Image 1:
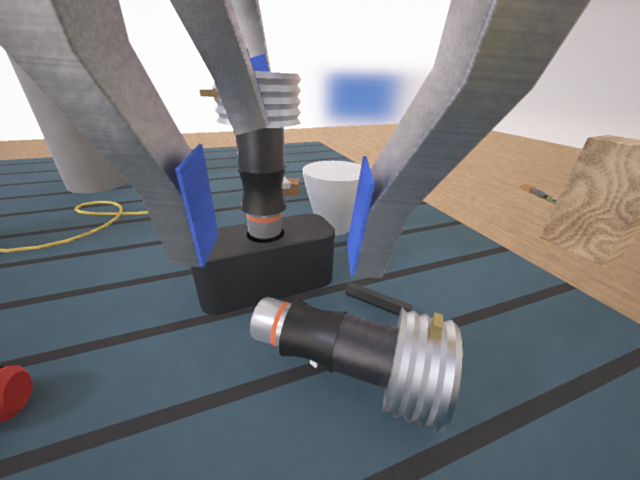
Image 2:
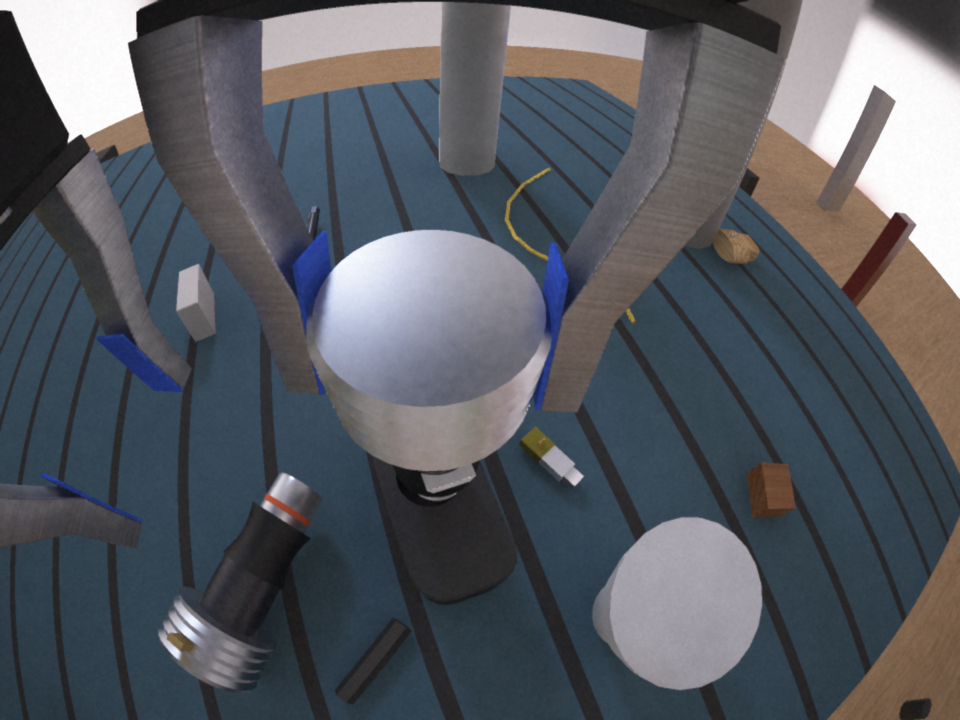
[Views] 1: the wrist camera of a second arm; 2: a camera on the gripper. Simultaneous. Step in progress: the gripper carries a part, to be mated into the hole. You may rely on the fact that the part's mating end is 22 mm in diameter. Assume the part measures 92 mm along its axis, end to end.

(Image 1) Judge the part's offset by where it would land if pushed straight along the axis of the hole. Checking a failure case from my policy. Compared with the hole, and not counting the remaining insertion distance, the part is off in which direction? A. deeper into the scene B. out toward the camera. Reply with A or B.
A
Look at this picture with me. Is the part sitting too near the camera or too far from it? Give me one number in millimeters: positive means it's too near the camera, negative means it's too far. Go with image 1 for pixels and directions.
-2.7 mm
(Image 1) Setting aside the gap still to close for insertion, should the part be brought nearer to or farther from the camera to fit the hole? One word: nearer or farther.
nearer
